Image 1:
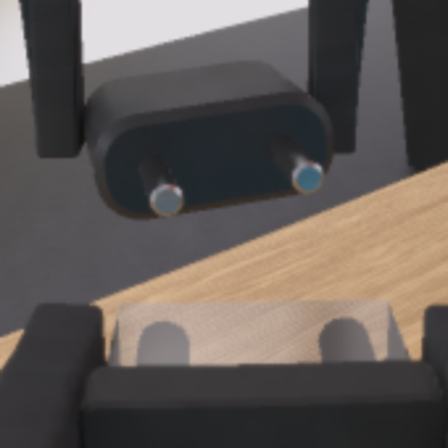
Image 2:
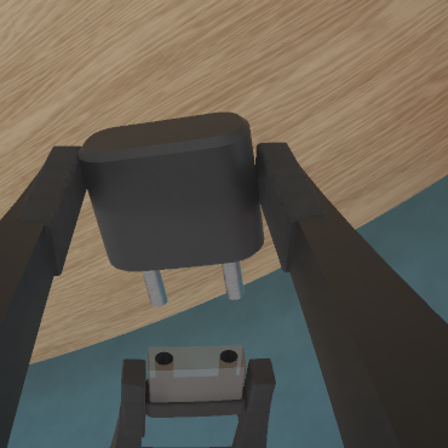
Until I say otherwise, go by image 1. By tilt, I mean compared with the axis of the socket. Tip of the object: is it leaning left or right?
Right.

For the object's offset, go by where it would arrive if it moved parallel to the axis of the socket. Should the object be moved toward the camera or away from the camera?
away from the camera
